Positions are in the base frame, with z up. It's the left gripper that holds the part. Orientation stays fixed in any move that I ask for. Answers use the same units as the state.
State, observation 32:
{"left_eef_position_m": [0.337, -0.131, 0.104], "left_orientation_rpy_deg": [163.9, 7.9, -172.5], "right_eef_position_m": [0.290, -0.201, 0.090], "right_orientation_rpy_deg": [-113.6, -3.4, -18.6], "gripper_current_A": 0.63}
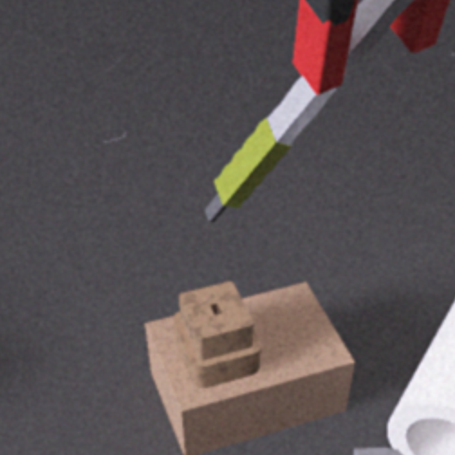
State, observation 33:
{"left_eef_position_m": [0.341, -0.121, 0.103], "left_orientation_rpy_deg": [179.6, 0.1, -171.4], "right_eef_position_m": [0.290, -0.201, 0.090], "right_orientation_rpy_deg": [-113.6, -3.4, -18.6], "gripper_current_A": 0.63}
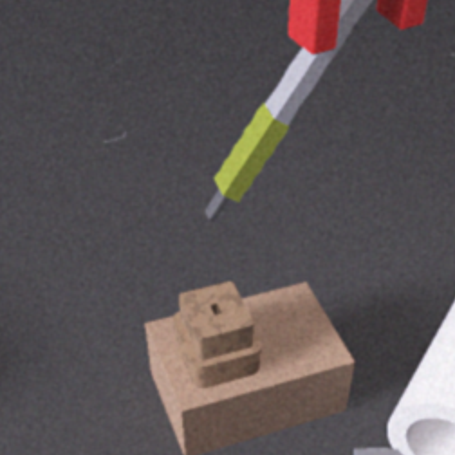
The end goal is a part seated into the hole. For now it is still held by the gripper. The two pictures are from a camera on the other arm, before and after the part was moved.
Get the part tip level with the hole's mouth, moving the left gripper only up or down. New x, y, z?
[0.341, -0.121, 0.075]
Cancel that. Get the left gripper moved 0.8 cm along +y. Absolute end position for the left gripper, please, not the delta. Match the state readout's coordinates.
[0.341, -0.113, 0.103]
